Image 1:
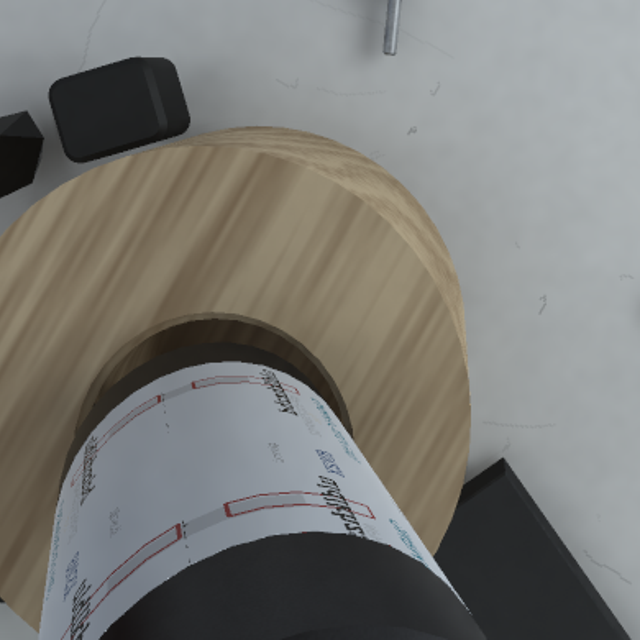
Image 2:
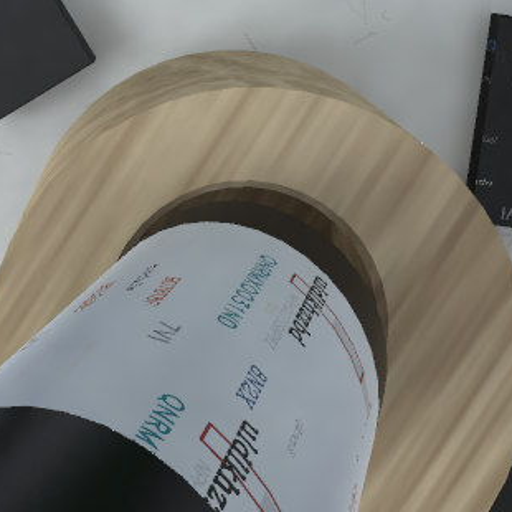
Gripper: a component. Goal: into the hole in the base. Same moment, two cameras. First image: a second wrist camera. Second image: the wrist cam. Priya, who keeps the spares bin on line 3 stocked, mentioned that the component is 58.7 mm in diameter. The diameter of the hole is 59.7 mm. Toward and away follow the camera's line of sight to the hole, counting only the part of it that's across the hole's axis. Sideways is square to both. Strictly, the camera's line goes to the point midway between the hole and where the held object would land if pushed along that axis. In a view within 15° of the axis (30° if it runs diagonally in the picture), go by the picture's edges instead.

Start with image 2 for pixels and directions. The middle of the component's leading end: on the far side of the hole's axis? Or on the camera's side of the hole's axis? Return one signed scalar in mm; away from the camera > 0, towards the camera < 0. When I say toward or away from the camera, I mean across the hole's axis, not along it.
-1

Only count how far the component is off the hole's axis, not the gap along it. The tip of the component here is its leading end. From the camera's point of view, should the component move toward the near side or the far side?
Toward the far side.

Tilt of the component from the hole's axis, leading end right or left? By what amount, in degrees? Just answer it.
right, 20°

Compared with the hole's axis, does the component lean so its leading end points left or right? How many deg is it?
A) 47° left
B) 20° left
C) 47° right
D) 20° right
D
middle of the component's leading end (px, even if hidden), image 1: [205, 477]
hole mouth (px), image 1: [213, 453]
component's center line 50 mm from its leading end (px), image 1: [234, 599]
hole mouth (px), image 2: [245, 323]
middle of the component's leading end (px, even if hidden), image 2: [247, 336]
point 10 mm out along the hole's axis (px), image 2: [250, 343]
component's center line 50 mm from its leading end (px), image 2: [170, 463]
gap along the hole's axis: 9 mm
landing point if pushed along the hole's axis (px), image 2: [242, 317]
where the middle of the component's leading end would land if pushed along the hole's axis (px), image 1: [216, 458]
